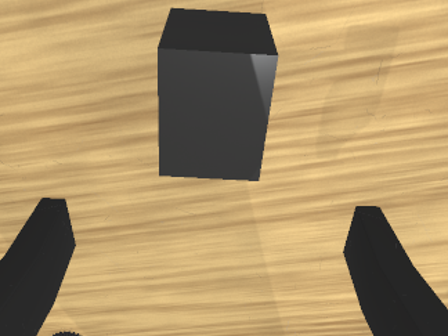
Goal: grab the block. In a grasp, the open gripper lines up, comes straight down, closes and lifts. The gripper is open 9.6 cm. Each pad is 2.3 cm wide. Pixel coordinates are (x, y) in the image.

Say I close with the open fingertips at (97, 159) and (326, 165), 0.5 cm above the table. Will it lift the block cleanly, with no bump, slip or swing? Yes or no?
No
